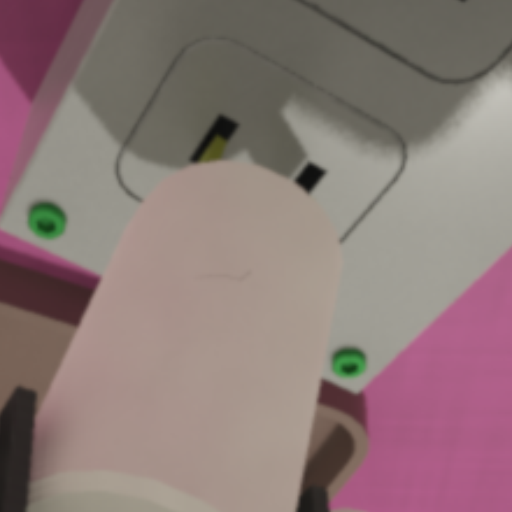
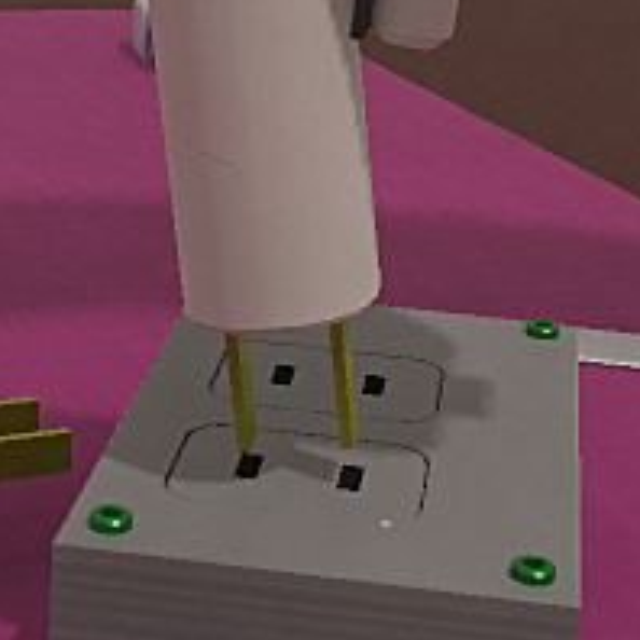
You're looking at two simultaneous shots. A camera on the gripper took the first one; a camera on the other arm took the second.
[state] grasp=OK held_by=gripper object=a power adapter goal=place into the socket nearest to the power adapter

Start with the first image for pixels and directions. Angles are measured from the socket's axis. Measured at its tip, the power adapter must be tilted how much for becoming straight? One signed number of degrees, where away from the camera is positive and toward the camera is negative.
-6.6°
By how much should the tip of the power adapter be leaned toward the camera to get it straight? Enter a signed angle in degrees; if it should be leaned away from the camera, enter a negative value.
6.6°
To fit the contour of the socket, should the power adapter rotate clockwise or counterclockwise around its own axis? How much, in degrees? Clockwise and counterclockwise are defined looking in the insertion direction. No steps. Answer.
0.0 degrees
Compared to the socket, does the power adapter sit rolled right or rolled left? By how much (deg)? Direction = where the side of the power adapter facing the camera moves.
0.0 degrees
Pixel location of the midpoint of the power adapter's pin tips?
(253,185)
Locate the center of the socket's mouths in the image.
(258,165)
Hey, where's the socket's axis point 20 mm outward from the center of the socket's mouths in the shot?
(252,271)
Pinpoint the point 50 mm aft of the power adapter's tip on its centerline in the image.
(161,464)
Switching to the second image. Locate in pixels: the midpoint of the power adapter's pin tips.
(298,442)
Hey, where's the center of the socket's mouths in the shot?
(299,471)
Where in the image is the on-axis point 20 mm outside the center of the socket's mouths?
(311,320)
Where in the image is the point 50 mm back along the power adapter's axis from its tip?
(256,38)
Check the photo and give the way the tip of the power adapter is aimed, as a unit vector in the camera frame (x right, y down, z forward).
[0.10, 0.95, 0.30]
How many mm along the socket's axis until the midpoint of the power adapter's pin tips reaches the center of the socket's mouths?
4.0 mm
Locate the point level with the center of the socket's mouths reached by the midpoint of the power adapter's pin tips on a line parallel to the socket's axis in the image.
(296,472)
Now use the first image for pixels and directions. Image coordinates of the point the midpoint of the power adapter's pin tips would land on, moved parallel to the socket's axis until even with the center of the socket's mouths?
(254,166)
